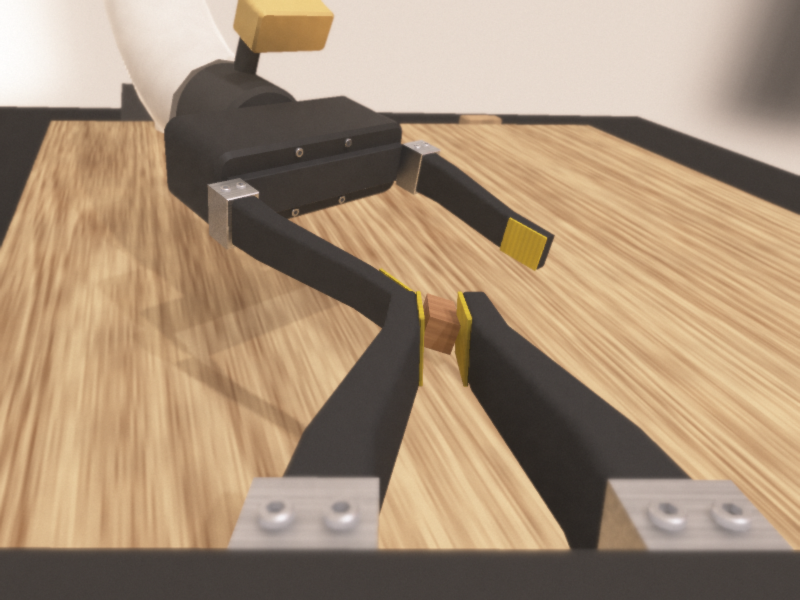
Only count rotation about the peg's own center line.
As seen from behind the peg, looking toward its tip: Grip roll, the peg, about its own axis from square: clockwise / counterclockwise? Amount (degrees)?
Clockwise, 17 degrees
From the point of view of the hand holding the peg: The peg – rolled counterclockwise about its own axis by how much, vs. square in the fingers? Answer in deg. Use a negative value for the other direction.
-17
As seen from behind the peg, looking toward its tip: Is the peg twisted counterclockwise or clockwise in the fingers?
Clockwise
